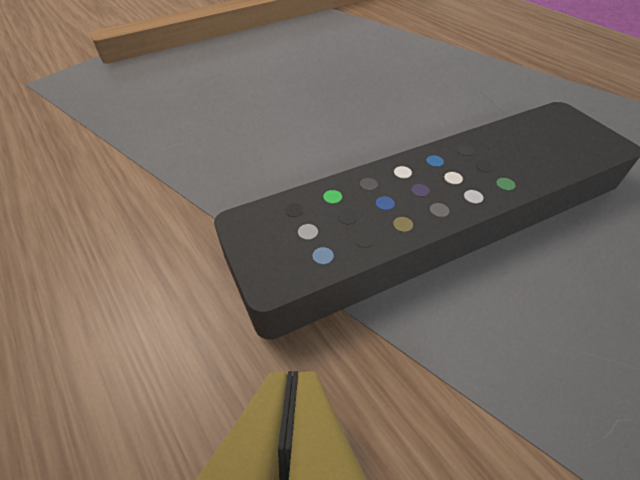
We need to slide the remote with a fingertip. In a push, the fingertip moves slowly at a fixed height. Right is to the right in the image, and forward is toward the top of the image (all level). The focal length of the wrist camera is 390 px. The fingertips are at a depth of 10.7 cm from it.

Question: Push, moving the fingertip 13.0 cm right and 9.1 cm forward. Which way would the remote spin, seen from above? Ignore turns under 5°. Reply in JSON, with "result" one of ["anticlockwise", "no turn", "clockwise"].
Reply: {"result": "no turn"}

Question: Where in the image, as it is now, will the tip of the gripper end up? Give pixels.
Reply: (610, 176)

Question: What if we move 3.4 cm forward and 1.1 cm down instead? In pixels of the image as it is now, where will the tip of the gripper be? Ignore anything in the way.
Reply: (299, 306)

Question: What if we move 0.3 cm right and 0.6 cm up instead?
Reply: (305, 388)
